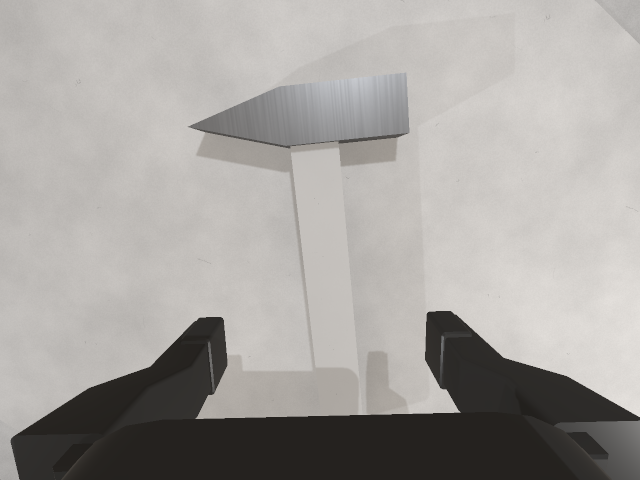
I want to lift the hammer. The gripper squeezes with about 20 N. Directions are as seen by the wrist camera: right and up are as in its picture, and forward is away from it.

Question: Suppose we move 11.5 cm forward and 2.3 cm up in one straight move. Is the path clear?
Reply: No

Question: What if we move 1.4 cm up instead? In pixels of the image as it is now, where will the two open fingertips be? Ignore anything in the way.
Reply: [226, 300] and [425, 294]

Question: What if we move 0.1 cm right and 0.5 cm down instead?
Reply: [230, 355] and [429, 350]

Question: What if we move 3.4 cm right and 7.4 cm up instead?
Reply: [326, 122] and [525, 116]

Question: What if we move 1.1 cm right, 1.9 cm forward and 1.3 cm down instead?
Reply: [267, 362] and [438, 357]

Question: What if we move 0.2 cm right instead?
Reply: [232, 341] and [431, 336]

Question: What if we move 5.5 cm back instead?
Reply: [144, 430] and [517, 421]

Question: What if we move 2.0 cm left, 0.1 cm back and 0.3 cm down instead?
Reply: [166, 353] and [366, 347]

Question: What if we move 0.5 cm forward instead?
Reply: [229, 337] and [421, 333]
